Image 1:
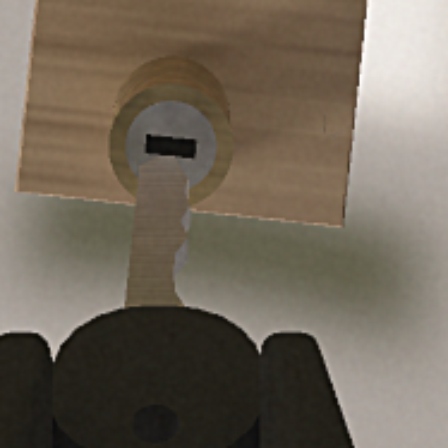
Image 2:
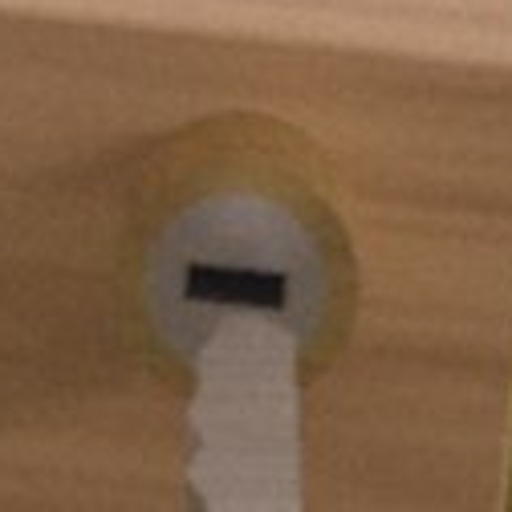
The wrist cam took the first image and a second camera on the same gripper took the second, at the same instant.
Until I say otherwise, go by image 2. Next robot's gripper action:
Turn the gripped component 6° clockwise, as seen from its back end. Shift the gripped component 1 mm to the left. Then push it straight in.
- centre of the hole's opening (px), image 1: [170, 146]
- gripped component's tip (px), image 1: [166, 165]
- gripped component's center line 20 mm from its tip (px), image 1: [163, 248]
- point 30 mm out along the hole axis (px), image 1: [168, 273]
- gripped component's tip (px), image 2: [240, 332]
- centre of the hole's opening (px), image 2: [235, 286]
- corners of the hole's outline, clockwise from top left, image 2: [186, 261], [288, 272], [284, 310], [182, 299]
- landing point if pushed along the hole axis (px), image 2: [242, 291]
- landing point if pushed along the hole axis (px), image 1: [167, 143]
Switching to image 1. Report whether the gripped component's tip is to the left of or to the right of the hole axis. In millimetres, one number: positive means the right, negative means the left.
-1
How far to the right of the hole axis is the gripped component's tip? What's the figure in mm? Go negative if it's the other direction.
-1
